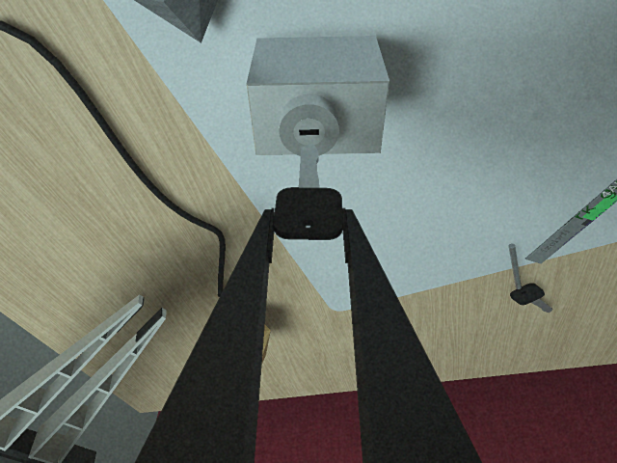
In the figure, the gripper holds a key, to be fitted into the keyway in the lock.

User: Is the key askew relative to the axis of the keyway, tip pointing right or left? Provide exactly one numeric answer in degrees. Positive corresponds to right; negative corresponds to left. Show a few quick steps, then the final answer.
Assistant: Tip at (311,146)
50 mm back along its center line: (308,223)
If it were straight, that would be at (311,222)
The difference has a component of 3.4 px left
At about 2.7 px/mm, that's 3.4 / 2.7 = 1.3 mm
Its tail end leans asin(1.3 / 50) = 1° that way, so its tip points right
=> 1
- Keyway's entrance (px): (309,132)
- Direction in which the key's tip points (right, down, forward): [0.03, -0.71, 0.70]
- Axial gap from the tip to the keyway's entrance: 12.1 mm
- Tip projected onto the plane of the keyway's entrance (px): (311,132)
